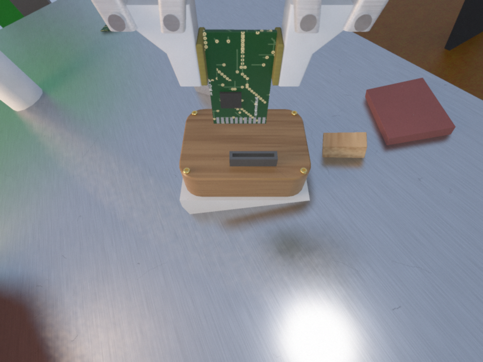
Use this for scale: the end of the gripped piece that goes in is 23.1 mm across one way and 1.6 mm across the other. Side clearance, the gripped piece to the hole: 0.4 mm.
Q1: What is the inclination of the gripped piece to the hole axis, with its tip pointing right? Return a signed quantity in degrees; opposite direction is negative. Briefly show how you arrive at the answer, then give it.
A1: Tip at (239, 122)
30 mm back along its center line: (239, 60)
If it were straight, that would be at (239, 59)
The difference has a component of 0.1 px right
At about 2.9 px/mm, that's 0.1 / 2.9 = 0.0 mm
Its back end leans asin(0.0 / 30) = 0° that way
Answer: 0
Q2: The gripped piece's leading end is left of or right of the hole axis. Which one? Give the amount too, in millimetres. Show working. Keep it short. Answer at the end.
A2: Tip at (239, 122), hole at (253, 155)
Gap along the axis ≈ 33.3 mm
Pushed straight in, it lands at (239, 166)
Its miss has a component of 13.2 px left
Scale that way ≈ 1.78 px/mm
Offset = 13.2 / 1.78 = 7.4 mm
Answer: 7.4 mm left
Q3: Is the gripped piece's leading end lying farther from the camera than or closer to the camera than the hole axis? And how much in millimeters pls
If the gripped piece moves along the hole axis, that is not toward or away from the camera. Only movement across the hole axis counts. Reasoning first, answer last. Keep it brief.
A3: Tip at (239, 122), hole at (253, 155)
Gap along the axis ≈ 33.3 mm
Pushed straight in, it lands at (239, 166)
Its miss has a component of 11.6 px closer to the camera
Scale that way ≈ 1.42 px/mm
Offset = 11.6 / 1.42 = 8.2 mm
Answer: 8.2 mm closer
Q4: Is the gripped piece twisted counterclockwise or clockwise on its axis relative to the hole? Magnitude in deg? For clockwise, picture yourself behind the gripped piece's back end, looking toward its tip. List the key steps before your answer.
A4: Across its tip, its midline runs from (213, 122) to (265, 122)
Matched to the hole, that would run from (213, 122) to (265, 122)
So it's rolled about 0°
Answer: 0 deg
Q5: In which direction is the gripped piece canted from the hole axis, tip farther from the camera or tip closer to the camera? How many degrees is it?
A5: 1 deg farther
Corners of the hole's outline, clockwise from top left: (232, 153), (274, 153), (274, 156), (232, 156)
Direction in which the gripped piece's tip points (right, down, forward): [0.00, 0.53, 0.85]
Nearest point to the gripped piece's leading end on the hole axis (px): (256, 110)
